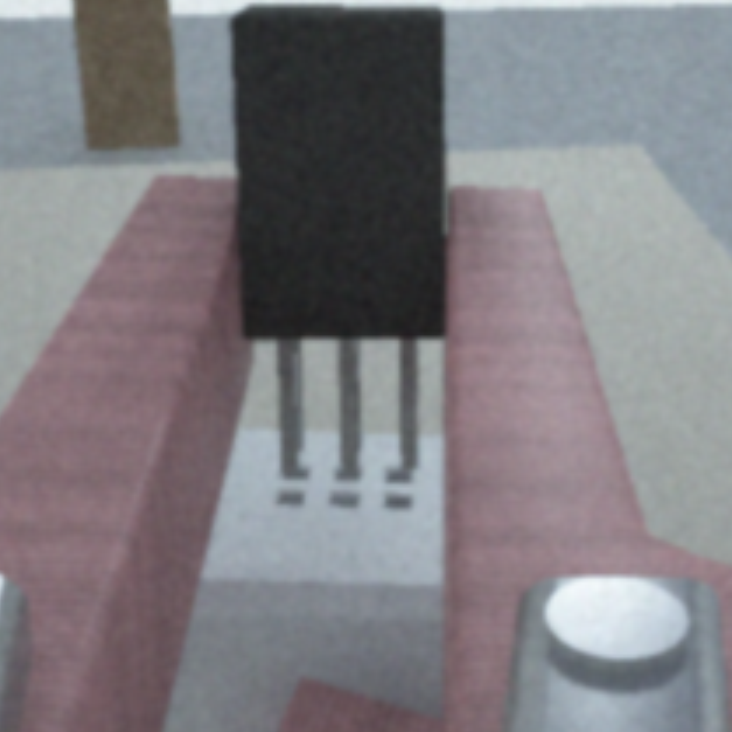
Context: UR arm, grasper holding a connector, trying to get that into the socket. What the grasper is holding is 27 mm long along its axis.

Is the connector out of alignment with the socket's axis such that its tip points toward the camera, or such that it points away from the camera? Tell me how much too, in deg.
Toward, 8.5 degrees

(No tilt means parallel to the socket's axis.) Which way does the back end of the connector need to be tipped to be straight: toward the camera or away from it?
The back end needs to be tipped toward the camera.

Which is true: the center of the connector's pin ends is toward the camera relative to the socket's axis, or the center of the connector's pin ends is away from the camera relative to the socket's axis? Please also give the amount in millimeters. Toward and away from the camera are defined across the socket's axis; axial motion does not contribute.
Toward, 9.3 mm

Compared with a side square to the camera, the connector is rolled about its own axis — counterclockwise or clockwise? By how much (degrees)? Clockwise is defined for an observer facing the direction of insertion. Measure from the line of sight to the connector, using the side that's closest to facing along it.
Clockwise, 3.2 degrees

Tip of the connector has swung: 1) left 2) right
2

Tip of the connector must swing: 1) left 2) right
1
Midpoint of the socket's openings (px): (346, 486)
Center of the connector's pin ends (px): (351, 458)
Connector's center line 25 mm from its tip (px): (342, 41)
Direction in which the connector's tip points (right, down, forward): [-0.02, 0.97, 0.26]
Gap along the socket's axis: 7.1 mm
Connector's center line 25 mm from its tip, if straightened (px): (366, 53)
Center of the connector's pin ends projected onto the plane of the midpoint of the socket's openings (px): (347, 558)
